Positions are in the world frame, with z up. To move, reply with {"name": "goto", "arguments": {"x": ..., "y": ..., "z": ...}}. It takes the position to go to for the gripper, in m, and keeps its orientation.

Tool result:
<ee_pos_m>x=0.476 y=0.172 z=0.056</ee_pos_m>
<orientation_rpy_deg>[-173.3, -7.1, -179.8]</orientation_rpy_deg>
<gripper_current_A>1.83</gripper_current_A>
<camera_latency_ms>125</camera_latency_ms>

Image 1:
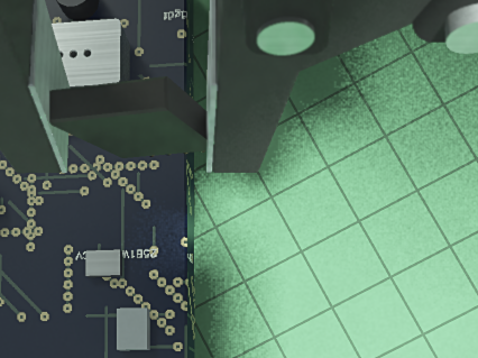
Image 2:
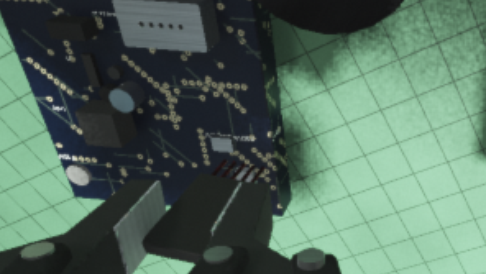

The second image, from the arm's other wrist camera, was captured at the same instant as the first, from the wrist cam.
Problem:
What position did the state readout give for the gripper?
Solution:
x=0.476 y=0.172 z=0.056
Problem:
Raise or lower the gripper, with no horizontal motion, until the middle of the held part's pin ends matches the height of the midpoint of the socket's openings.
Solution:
{"name": "goto", "arguments": {"x": 0.476, "y": 0.172, "z": 0.035}}
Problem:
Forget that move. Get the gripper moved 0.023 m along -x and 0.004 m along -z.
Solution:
{"name": "goto", "arguments": {"x": 0.453, "y": 0.172, "z": 0.052}}
